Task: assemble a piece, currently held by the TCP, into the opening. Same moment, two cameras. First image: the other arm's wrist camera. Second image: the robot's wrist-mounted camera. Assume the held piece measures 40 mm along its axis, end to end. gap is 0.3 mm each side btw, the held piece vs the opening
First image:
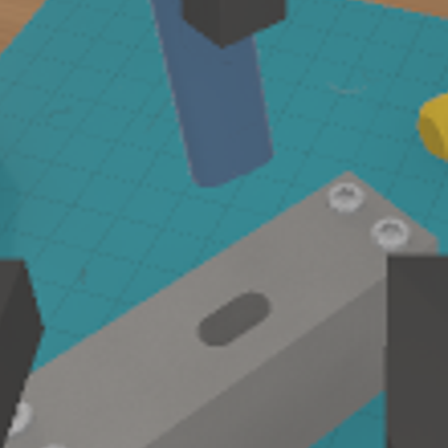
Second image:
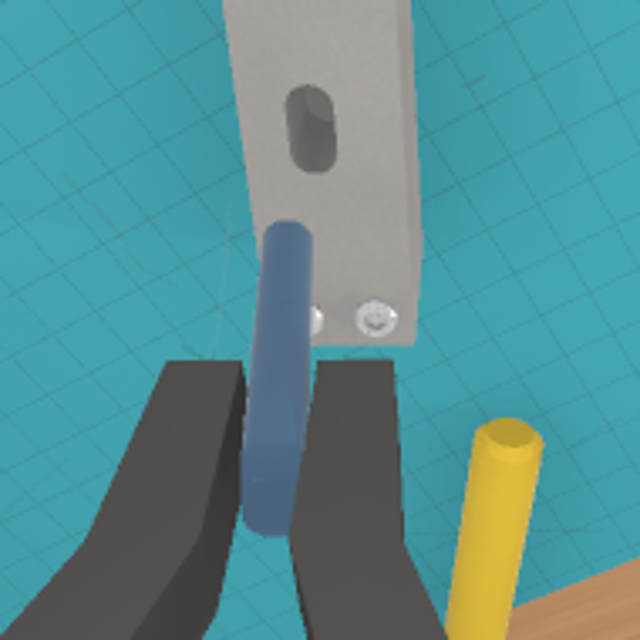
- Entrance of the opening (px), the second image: x=311, y=130
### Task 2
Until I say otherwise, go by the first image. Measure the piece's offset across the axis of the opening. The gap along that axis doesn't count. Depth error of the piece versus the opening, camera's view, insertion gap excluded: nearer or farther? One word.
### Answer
farther
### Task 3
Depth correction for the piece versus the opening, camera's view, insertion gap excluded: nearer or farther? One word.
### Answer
nearer
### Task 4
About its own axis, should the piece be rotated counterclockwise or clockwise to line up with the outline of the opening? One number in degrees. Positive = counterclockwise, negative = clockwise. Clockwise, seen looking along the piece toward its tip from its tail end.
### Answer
7
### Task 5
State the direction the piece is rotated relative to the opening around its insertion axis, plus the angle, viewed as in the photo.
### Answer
clockwise, 7°
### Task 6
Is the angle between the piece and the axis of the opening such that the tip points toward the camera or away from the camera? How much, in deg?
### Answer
5° toward
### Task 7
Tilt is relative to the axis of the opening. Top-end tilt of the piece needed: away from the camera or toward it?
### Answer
The top end needs tilting 5° toward the camera.
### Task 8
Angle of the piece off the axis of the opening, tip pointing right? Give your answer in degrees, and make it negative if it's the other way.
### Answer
2
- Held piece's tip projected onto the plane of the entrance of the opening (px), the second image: x=315, y=158
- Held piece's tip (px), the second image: x=287, y=266
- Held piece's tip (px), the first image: x=233, y=164
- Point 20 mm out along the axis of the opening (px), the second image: x=293, y=196
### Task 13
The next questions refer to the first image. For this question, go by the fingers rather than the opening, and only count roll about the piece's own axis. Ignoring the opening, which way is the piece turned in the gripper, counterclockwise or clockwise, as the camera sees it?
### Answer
It's turned clockwise in the gripper.
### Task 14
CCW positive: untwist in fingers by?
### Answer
+7°
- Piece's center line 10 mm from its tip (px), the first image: x=220, y=103
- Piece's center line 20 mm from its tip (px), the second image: x=281, y=362
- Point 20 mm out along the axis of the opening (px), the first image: x=219, y=230
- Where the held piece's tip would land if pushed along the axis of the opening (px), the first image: x=254, y=304
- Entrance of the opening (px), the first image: x=234, y=318
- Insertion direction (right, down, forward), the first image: [-0.03, 0.62, 0.78]
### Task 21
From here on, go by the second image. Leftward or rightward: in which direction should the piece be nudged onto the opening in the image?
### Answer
Leftward
